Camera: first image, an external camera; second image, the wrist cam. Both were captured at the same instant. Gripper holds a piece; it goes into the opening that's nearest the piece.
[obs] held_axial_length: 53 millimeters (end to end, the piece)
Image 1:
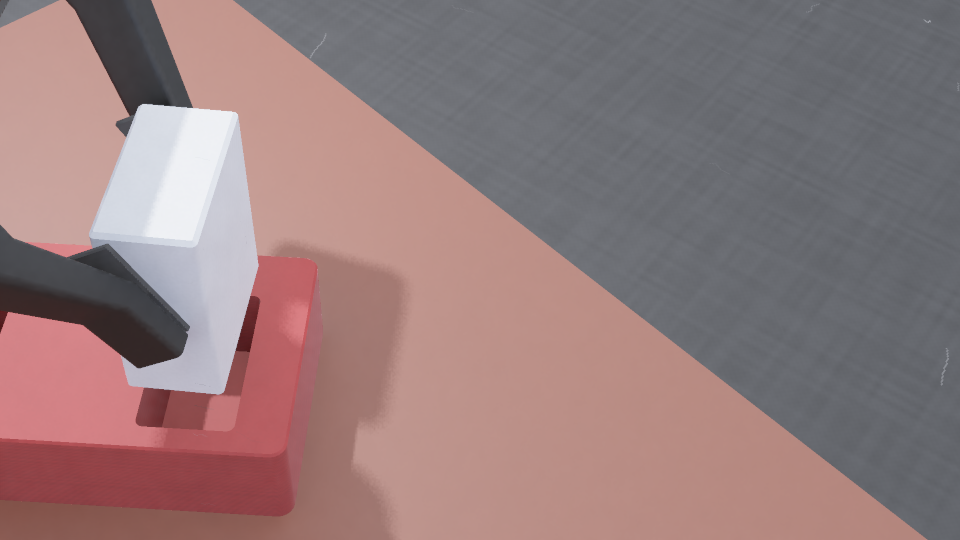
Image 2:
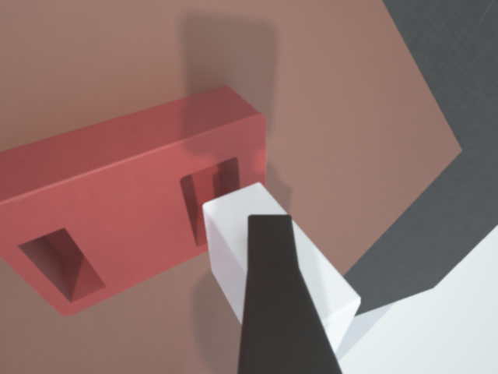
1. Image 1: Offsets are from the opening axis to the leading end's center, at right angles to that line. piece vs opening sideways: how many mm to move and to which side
0.6 mm, left
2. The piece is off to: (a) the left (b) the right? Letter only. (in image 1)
b
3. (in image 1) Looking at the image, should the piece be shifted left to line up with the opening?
Yes
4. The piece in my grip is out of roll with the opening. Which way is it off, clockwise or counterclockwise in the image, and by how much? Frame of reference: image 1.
Clockwise, by 3°.
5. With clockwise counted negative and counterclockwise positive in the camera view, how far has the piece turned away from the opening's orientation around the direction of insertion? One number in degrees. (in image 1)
-3°
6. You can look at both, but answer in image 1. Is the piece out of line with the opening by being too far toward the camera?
Yes
